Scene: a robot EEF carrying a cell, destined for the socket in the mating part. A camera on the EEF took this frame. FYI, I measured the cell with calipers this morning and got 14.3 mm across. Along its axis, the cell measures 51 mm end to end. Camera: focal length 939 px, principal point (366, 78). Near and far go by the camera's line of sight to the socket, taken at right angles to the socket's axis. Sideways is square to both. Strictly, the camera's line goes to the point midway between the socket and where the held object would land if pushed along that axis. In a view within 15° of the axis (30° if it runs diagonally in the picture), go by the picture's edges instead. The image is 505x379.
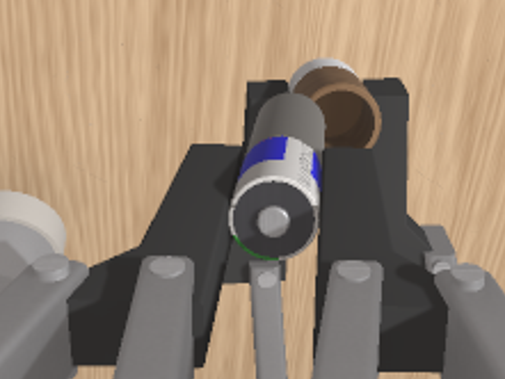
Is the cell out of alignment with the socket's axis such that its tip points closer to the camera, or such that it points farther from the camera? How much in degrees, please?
4° farther

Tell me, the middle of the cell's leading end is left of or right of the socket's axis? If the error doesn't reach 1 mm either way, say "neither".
Left

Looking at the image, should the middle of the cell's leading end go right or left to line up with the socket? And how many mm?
9 mm right

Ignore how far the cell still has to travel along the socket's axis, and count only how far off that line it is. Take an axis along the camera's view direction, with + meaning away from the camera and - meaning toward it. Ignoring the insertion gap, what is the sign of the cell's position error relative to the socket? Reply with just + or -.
-

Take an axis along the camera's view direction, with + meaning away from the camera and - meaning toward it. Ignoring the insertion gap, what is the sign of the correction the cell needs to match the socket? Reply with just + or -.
+

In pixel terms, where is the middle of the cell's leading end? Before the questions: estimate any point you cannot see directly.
(290, 125)

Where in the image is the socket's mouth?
(340, 124)

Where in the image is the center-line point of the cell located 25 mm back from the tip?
(283, 165)

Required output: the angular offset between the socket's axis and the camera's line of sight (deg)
20

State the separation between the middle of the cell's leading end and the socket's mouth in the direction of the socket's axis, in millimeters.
1

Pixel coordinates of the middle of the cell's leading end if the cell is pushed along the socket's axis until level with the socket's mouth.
(290, 123)

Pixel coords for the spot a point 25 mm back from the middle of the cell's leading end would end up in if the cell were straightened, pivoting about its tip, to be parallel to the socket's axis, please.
(305, 165)

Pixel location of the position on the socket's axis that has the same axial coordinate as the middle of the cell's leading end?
(341, 126)

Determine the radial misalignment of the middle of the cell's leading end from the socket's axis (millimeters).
11
